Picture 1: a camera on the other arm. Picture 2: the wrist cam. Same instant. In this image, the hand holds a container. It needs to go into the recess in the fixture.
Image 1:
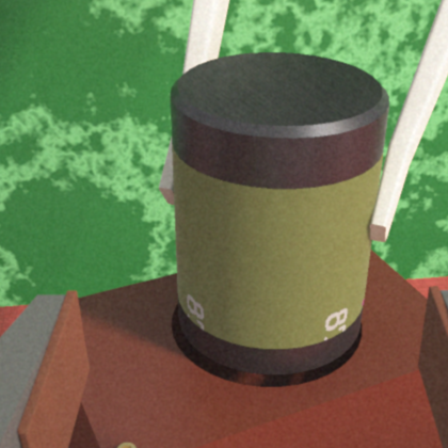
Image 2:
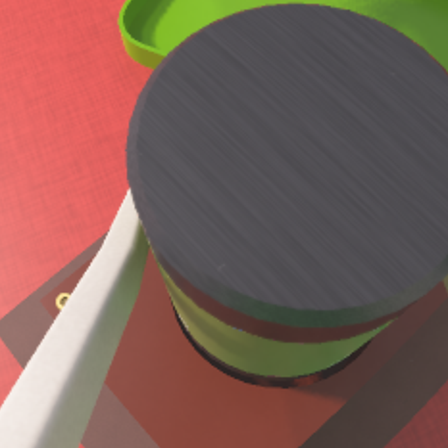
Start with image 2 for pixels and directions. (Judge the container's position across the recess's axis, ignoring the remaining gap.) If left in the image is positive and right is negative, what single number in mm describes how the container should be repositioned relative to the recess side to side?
-0.8 mm
